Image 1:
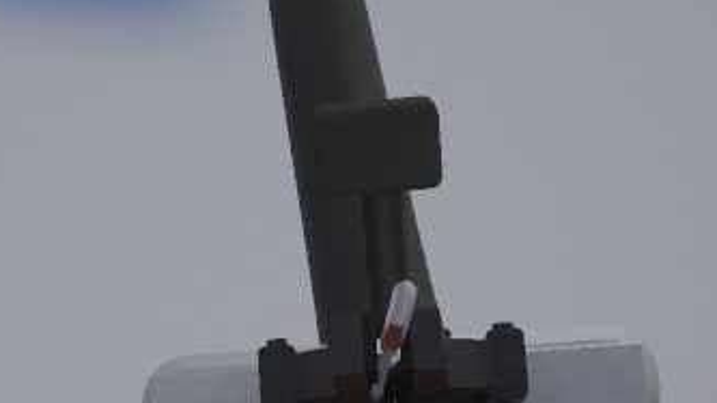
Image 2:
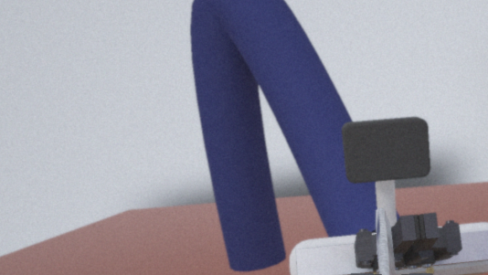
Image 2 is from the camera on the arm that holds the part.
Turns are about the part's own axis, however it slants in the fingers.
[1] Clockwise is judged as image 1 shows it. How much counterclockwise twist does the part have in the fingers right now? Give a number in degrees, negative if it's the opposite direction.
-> -19

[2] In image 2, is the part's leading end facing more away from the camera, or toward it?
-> Away

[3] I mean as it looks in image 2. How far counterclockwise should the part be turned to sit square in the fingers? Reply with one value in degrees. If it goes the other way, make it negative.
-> -19
